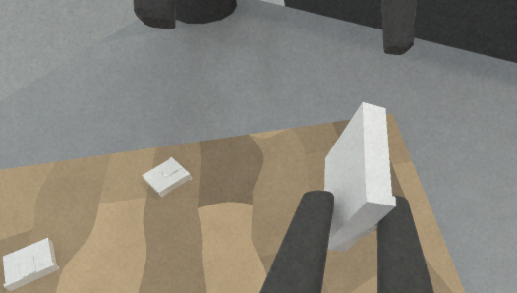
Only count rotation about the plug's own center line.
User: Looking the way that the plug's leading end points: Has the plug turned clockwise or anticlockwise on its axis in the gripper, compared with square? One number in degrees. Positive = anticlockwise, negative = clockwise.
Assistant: -21
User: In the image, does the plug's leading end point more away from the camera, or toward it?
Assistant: Away
